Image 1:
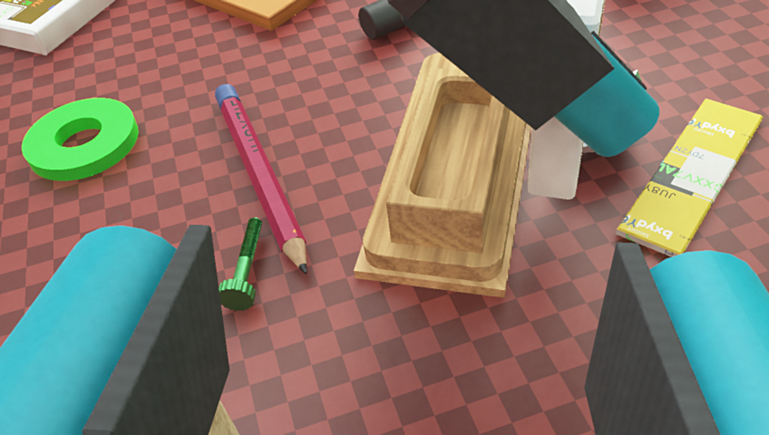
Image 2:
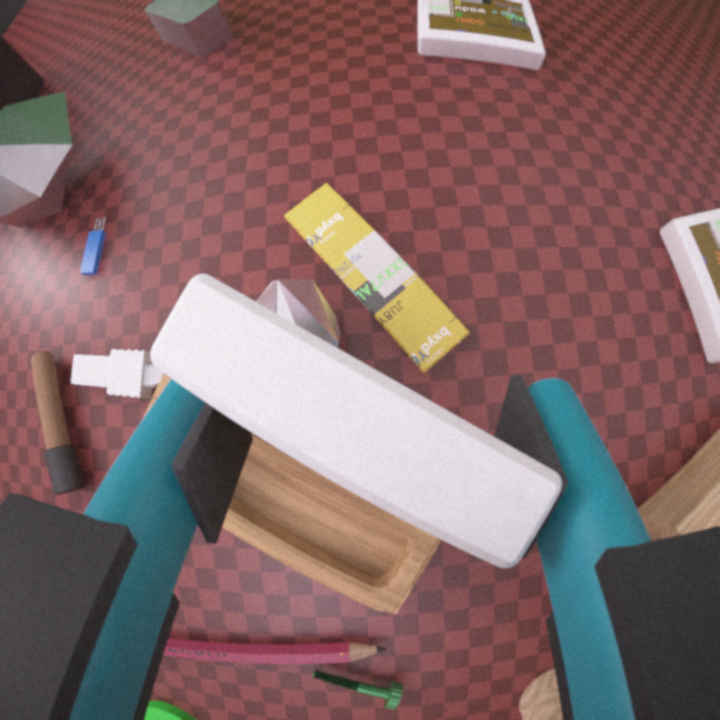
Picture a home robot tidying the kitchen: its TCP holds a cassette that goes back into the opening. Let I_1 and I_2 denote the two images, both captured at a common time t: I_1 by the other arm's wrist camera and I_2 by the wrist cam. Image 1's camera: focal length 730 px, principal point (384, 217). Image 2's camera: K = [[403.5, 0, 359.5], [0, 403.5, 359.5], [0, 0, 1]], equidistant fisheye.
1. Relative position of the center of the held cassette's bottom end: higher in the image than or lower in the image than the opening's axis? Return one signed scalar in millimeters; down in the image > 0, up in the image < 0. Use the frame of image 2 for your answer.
-30.9

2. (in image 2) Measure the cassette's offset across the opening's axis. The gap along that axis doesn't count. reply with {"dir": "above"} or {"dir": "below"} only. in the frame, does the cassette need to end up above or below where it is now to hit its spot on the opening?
{"dir": "below"}

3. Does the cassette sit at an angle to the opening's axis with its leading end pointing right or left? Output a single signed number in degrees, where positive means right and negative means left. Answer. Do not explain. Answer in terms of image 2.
-3

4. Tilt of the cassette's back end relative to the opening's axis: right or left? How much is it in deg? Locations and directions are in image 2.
right, 3°

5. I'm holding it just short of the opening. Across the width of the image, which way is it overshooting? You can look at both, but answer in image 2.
To the right.

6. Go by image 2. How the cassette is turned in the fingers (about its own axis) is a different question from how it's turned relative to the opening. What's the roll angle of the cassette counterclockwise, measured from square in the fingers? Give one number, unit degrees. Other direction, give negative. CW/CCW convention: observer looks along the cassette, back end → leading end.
-27

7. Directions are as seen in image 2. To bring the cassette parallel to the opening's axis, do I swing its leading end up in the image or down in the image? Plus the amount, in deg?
down, 1°

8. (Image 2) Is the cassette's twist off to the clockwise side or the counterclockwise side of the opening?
clockwise

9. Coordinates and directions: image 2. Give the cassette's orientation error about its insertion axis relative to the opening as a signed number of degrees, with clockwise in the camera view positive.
3°
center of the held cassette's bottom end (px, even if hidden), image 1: (561, 137)
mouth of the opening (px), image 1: (453, 132)
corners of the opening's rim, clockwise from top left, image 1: (441, 76), (494, 80), (468, 198), (406, 192)
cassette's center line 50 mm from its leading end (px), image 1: (577, 0)
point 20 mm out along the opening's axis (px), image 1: (452, 83)
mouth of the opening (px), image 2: (306, 521)
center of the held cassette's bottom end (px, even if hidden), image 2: (363, 413)
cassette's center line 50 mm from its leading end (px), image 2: (354, 420)
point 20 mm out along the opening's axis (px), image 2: (288, 542)
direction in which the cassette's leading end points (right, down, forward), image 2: [0.03, 0.11, 0.99]
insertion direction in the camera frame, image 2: [0.08, 0.13, 0.99]
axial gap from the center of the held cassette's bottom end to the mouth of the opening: 2.0 mm
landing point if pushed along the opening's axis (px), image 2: (363, 413)
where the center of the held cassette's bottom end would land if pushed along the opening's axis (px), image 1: (561, 142)
